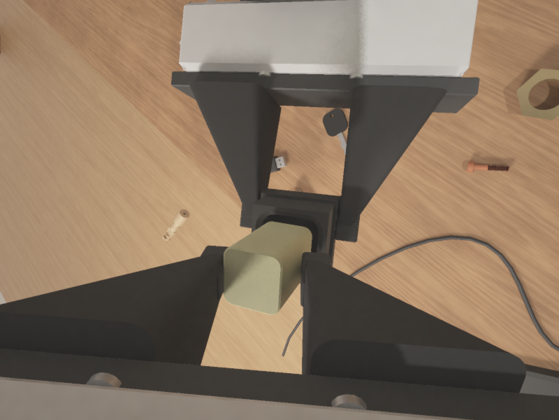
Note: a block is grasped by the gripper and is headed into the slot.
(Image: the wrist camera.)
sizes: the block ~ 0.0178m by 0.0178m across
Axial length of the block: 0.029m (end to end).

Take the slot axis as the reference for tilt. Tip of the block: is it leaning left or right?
Right.
